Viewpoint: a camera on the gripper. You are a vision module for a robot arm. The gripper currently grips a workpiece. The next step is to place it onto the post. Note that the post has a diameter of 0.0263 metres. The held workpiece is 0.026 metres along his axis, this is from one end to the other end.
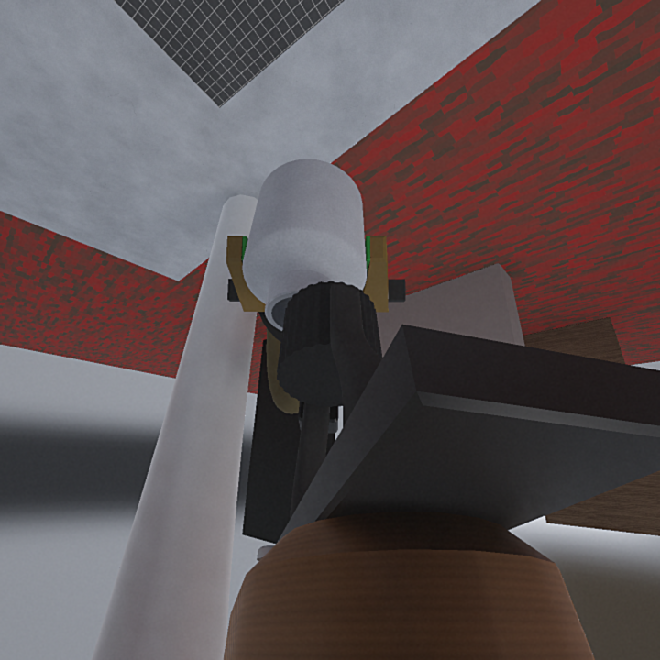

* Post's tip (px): (301, 316)
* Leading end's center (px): (330, 317)
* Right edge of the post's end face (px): (336, 318)
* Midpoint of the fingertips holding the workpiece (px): (329, 327)
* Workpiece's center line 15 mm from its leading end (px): (330, 350)
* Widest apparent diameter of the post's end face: 71 px
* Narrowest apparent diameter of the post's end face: 43 px
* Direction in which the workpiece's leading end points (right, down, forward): [0.00, -0.72, 0.69]
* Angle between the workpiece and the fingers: 0°
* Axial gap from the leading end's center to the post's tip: 2 mm
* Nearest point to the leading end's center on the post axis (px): (301, 321)
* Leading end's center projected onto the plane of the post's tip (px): (330, 311)
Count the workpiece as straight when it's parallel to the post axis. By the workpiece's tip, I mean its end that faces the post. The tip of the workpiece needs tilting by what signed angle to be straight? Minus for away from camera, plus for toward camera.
+9°
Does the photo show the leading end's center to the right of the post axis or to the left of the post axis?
Right
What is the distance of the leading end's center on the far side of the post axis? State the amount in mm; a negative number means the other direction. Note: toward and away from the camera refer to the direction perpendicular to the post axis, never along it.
-4
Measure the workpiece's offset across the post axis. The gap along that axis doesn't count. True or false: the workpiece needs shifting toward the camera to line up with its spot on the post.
False
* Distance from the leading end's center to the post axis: 11 mm
